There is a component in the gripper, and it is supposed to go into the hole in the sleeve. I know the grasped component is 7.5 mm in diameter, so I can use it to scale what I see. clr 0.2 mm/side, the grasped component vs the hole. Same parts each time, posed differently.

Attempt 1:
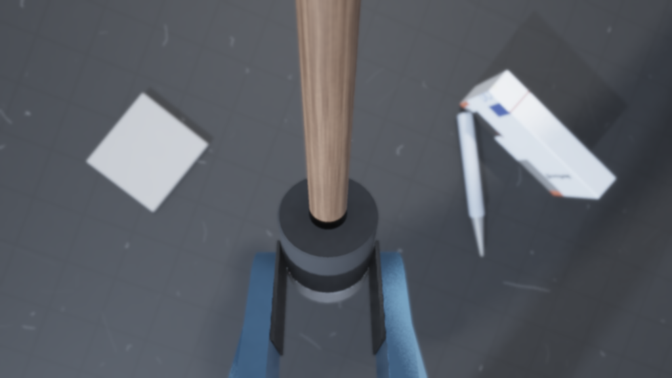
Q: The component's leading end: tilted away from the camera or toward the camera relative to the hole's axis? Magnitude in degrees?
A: 0.0°

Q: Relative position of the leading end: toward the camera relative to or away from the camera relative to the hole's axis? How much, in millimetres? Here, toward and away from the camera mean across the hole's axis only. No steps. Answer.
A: 0 mm

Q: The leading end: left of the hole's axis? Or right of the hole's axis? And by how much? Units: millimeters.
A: 0 mm
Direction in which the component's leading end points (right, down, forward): [-0.02, 0.59, 0.81]
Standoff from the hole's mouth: 3 mm

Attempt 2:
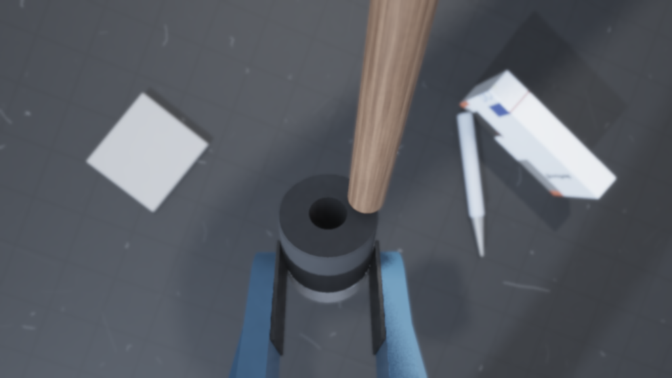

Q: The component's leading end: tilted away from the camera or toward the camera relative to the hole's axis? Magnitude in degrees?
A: Away, 4.0°

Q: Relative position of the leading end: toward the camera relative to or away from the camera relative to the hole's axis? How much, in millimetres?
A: Away, 3 mm

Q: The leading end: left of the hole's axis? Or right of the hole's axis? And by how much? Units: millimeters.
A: Right, 8 mm
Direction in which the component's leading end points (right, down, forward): [-0.03, 0.53, 0.85]
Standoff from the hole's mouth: 3 mm

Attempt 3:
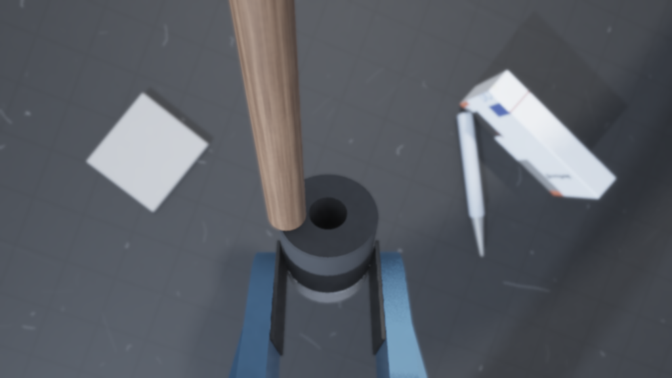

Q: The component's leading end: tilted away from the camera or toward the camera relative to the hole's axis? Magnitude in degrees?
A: Toward, 3.1°

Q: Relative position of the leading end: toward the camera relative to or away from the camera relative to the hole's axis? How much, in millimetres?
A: Toward, 1 mm

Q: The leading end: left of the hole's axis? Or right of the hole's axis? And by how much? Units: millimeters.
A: Left, 8 mm
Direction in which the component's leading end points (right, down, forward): [-0.03, 0.63, 0.78]
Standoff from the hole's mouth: 2 mm

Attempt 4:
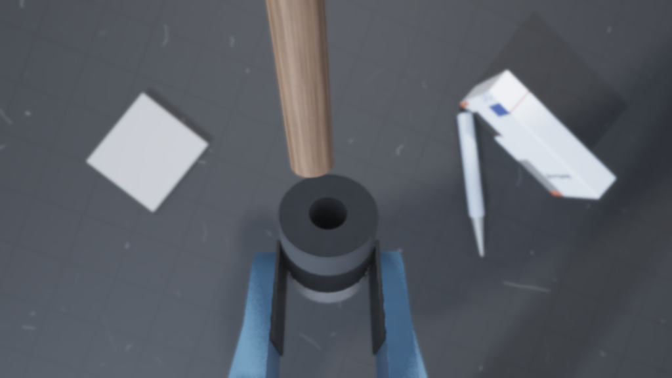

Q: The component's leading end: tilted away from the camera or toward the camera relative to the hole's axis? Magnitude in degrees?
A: Toward, 11.3°

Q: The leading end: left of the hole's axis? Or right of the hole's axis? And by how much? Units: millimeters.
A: Left, 3 mm
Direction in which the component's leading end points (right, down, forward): [0.04, 0.73, 0.68]
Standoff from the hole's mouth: 16 mm

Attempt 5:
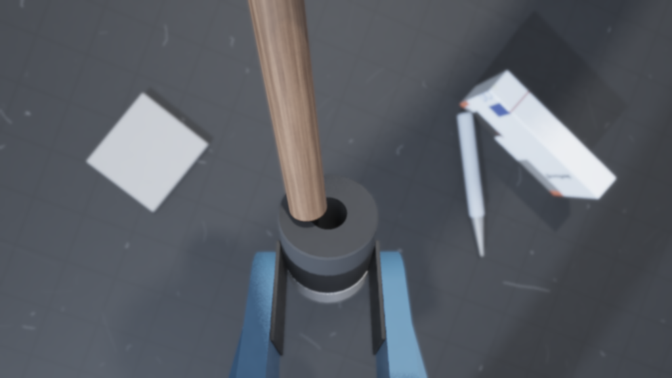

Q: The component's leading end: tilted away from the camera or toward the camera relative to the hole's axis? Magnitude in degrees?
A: Toward, 11.9°

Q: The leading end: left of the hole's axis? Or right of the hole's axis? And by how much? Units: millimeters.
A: Left, 4 mm
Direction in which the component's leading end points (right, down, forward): [0.06, 0.74, 0.67]
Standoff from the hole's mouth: 2 mm

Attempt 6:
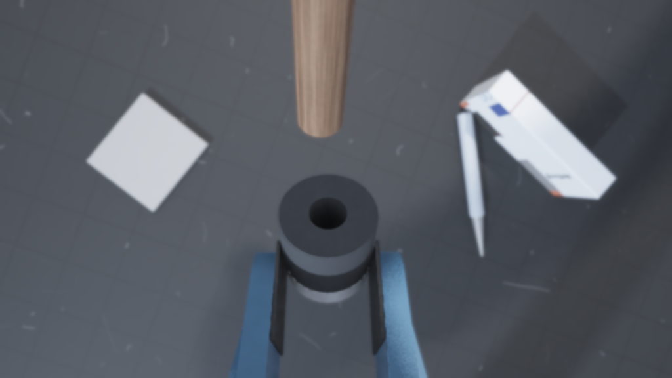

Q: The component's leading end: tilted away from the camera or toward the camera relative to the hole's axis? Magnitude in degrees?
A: Away, 5.1°

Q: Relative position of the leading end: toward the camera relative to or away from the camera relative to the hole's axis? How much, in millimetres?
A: Away, 3 mm

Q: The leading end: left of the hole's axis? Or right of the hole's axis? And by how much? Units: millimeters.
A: Left, 1 mm
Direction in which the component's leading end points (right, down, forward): [-0.05, 0.51, 0.86]
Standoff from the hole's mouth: 23 mm

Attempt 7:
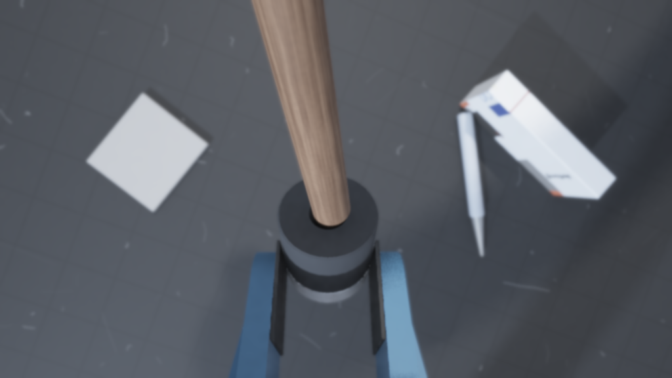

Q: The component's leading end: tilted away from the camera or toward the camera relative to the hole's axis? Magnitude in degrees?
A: Away, 2.6°

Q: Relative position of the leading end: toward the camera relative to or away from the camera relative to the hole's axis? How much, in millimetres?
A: Toward, 1 mm

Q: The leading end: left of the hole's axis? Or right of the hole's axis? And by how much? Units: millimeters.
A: Right, 1 mm
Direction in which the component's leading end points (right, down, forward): [0.10, 0.55, 0.83]
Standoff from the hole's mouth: 3 mm

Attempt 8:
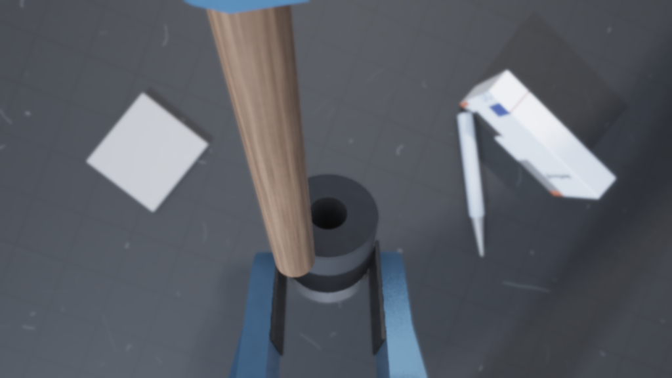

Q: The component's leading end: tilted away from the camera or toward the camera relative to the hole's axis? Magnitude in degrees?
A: Toward, 1.1°

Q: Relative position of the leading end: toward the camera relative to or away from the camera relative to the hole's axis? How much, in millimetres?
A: Toward, 10 mm

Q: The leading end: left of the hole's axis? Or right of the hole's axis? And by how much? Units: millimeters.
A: Left, 7 mm
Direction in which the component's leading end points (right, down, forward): [0.00, 0.60, 0.80]
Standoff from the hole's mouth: 0 mm
